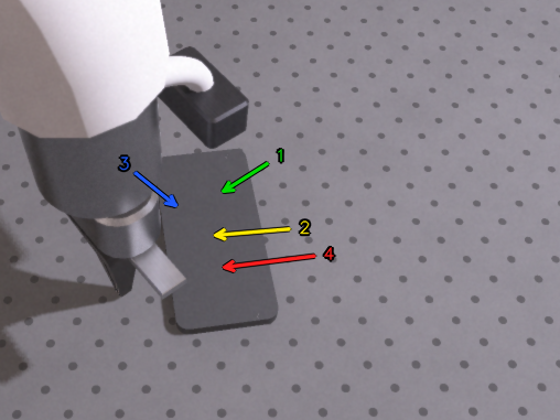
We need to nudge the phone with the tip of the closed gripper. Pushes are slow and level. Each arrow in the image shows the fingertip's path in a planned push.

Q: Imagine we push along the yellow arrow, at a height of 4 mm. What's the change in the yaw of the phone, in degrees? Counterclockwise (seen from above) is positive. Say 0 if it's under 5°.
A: 0
